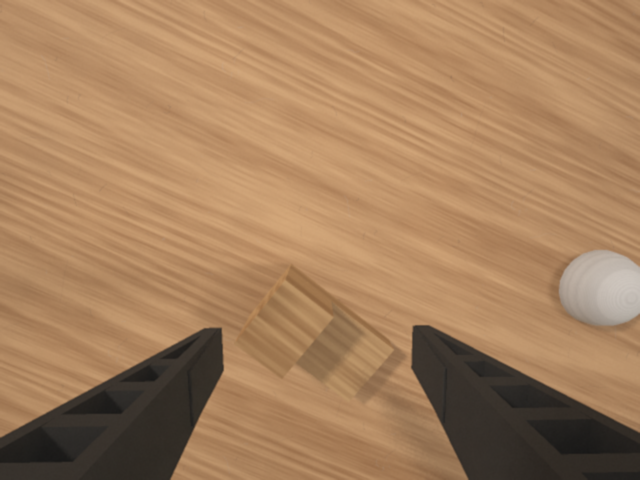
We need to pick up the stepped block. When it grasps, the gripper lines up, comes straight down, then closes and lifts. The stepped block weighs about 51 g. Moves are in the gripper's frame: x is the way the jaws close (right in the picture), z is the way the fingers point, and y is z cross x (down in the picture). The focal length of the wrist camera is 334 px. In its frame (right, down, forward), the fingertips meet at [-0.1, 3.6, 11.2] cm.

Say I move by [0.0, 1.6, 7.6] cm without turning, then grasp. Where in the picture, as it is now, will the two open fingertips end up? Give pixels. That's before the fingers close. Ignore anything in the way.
[261, 314] and [372, 313]

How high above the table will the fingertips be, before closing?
2.1 cm

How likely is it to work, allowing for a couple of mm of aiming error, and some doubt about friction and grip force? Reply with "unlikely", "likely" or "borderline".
unlikely
